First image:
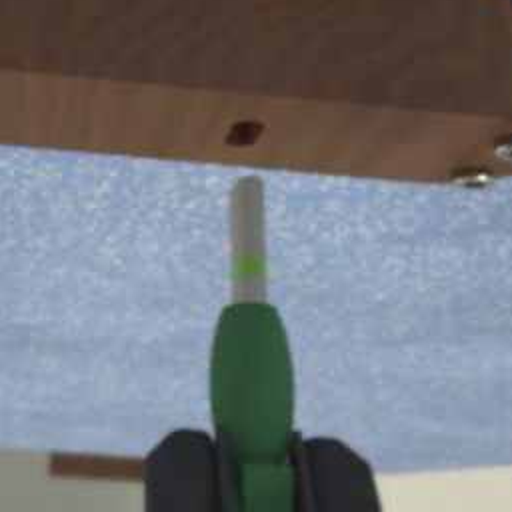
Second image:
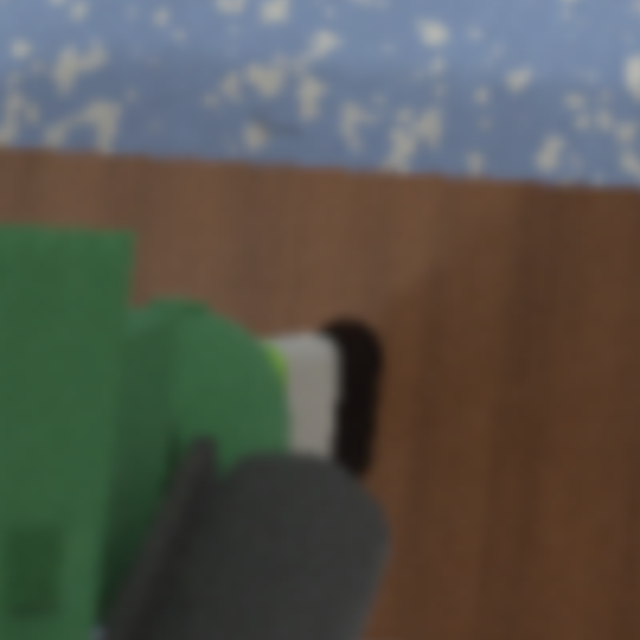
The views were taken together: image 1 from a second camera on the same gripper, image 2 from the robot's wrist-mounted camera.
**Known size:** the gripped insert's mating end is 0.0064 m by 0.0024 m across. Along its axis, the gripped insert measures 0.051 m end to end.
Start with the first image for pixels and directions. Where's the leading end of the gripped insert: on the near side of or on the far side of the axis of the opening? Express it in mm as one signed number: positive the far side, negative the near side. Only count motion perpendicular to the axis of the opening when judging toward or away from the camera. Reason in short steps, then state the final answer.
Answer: The first image: tip at (246, 185), opening at (244, 133)
The second image: tip at (304, 413), opening at (340, 404)
Let g be the gap along the axis, d the offset away from the first image's camera, and s the offset to the right in the first image
s ≈ 0.0 mm
In the first image it looks 5.0 mm out along the axis: 0.93 g + 0.36 d = 5.0
In the second image it looks 0.0 mm across the axis (down is positive): -1.0 d - 0.08 s = 0.0
Solving: g = 5.4 mm, d = 0.0 mm
So: 0.0

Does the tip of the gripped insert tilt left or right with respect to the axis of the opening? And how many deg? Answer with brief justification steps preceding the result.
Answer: Tip at (246, 185)
20 mm back along its center line: (252, 418)
If it were straight, that would be at (252, 419)
The difference has a component of 0.1 px left
At about 11.75 px/mm, that's 0.1 / 11.75 = 0.0 mm
Its tail end leans asin(0.0 / 20) = 0° that way
So: 0°

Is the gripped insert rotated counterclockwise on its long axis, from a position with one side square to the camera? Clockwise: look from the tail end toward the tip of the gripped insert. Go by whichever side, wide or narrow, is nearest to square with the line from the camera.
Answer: no

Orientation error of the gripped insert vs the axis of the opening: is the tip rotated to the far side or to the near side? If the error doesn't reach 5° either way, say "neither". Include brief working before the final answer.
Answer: Tip at (246, 185)
20 mm back along its center line: (252, 418)
If it were straight, that would be at (252, 419)
The difference has a component of 0.0 px to the near side
At about 1.23 px/mm, that's 0.0 / 1.23 = 0.0 mm
Its tail end leans asin(0.0 / 20) = 0° that way
So: neither
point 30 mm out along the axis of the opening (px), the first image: (253, 484)
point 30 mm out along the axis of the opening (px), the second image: (92, 468)
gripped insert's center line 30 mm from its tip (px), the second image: (27, 485)
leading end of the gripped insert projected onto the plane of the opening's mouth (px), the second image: (339, 404)
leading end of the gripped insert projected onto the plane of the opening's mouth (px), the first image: (244, 134)

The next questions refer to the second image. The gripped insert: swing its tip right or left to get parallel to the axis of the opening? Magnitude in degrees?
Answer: 0°

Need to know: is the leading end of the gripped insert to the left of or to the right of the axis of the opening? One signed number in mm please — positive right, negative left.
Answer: -0.1
